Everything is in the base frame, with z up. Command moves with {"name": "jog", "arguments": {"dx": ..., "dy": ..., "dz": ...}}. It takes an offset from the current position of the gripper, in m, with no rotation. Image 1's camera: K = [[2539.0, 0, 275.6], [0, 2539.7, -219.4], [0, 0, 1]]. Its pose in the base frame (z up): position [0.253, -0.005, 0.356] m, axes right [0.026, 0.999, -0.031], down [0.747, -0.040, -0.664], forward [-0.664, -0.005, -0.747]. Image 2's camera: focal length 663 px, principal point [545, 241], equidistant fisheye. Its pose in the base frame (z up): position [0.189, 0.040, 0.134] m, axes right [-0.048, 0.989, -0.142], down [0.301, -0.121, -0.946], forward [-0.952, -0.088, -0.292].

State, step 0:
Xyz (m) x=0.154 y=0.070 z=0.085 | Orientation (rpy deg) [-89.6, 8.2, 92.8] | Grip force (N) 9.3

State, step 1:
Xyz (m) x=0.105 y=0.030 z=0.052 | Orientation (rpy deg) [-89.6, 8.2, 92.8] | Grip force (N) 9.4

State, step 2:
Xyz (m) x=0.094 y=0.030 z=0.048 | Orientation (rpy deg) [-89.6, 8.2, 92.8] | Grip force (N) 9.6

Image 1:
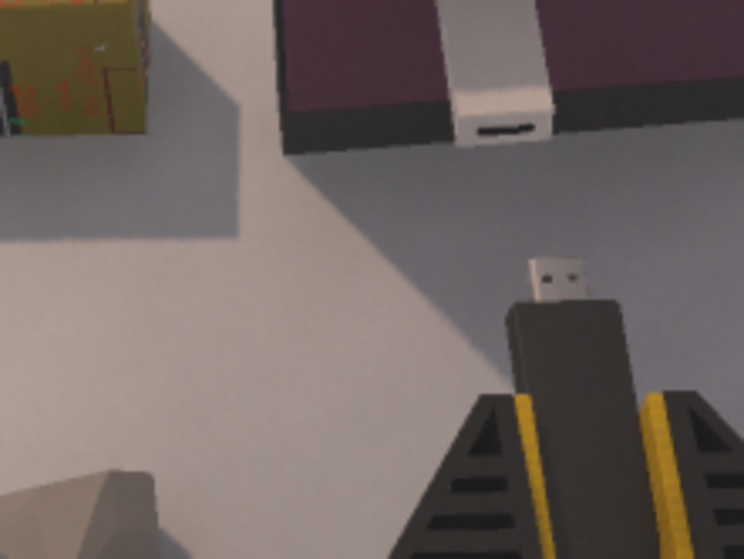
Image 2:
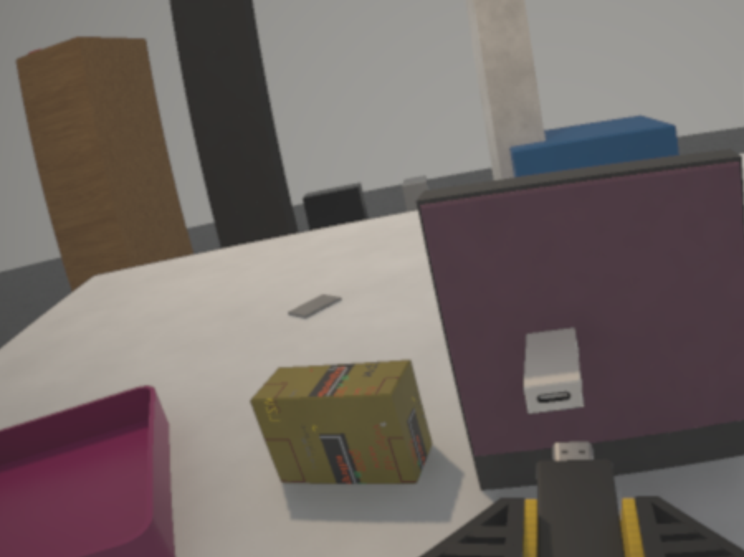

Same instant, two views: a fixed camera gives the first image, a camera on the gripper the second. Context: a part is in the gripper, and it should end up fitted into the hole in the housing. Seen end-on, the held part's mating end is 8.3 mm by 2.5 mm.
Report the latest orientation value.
[-89.6, 8.2, 92.8]

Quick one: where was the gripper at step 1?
x=0.105 y=0.030 z=0.052

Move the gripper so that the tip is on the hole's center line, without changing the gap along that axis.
{"name": "jog", "arguments": {"dx": 0.000, "dy": -0.004, "dz": 0.000}}
